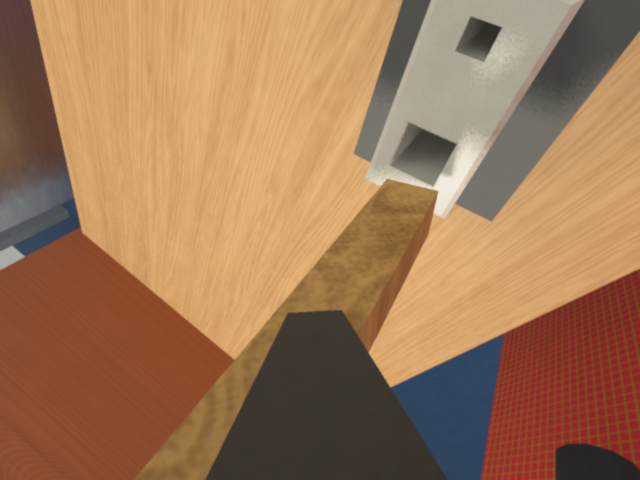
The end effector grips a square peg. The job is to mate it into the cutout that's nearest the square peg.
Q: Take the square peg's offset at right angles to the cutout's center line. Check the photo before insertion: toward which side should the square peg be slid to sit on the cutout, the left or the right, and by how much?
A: The left, 3.9 mm
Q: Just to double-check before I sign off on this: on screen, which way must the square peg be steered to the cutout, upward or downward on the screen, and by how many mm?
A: Upward, 5.7 mm
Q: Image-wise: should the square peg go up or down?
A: Up
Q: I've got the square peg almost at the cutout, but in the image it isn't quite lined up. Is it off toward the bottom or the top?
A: bottom
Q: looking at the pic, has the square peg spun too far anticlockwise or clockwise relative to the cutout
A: anticlockwise
